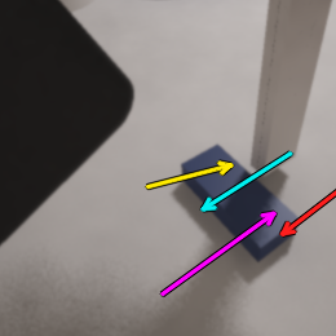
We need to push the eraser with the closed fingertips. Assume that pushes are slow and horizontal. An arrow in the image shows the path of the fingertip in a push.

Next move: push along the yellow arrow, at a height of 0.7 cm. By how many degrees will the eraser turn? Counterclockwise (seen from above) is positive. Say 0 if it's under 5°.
-49
